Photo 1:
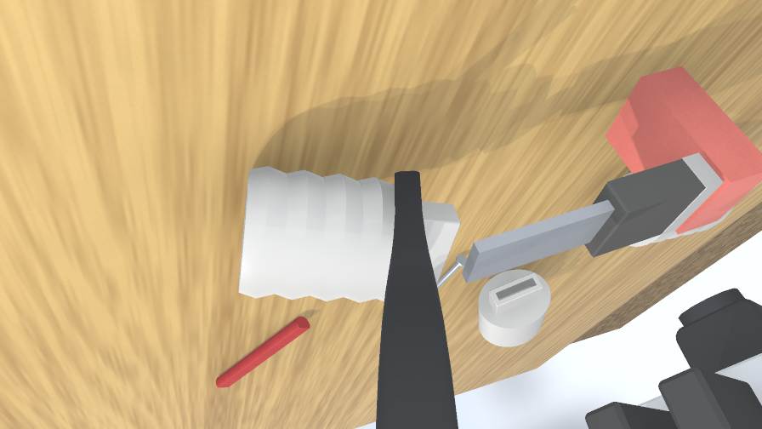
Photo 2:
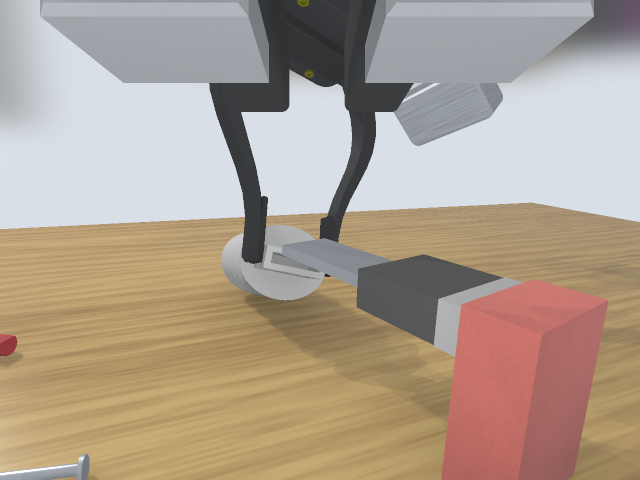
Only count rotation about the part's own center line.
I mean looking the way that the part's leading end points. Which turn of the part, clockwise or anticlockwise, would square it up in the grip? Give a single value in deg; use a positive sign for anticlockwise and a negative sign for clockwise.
-2
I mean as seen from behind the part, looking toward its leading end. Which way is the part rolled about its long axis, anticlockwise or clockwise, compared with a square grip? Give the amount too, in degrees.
Anticlockwise, 2°
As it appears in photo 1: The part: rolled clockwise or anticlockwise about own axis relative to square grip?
Anticlockwise
